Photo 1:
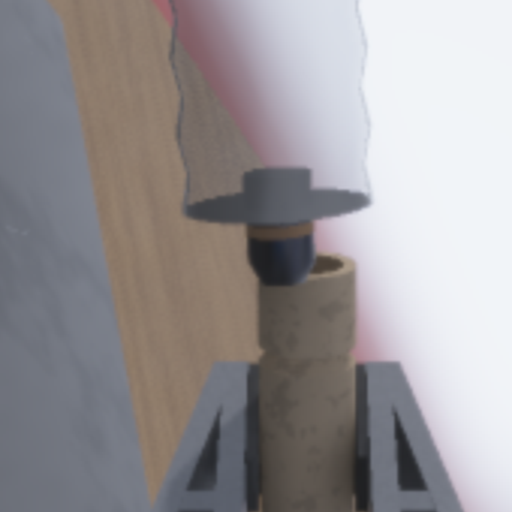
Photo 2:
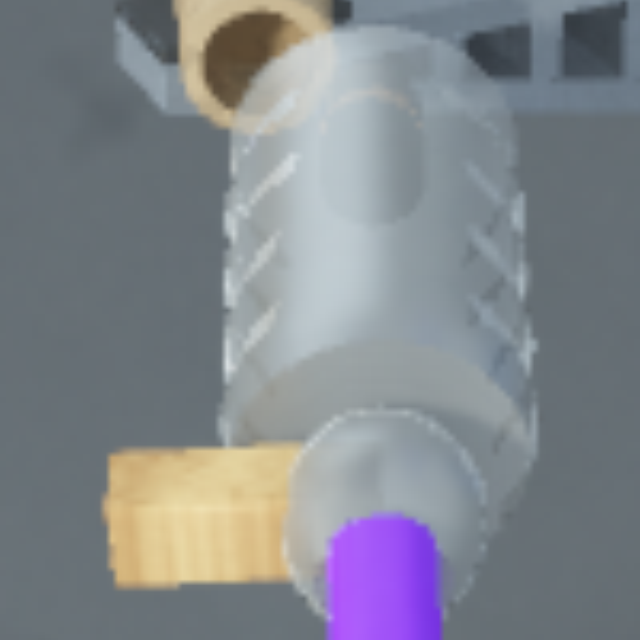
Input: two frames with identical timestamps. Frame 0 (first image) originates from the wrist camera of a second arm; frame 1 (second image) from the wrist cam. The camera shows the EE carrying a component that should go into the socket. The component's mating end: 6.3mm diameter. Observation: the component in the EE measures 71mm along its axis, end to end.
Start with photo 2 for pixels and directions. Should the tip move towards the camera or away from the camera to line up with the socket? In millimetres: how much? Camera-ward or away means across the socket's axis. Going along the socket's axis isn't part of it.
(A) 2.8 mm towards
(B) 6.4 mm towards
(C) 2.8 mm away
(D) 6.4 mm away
A

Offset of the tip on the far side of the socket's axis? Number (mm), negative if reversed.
2.8

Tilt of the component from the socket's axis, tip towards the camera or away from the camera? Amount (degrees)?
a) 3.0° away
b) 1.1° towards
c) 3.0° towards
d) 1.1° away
c

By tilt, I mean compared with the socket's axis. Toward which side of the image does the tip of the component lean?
Right

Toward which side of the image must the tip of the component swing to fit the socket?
Left

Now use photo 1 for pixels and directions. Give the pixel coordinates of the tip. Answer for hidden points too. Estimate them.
(283, 281)

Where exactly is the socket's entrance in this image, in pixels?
(307, 264)

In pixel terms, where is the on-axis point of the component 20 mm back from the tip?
(269, 59)

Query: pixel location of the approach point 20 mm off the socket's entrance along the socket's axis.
(307, 52)

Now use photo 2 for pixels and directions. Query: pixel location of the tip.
(371, 93)

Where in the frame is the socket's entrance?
(258, 64)

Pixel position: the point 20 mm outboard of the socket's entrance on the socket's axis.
(274, 229)

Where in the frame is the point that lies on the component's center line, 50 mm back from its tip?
(385, 609)

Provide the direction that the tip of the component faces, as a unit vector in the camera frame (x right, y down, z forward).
[-0.01, -0.71, 0.71]

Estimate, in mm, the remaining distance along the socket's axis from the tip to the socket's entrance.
0.3 mm

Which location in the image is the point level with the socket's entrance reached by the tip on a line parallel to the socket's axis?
(370, 90)

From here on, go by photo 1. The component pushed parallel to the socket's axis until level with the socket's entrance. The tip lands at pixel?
(283, 284)
